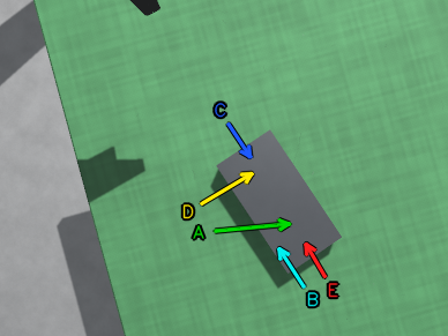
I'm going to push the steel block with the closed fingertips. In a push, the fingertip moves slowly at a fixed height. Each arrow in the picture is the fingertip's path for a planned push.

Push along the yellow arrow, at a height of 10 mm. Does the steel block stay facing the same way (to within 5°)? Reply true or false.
false
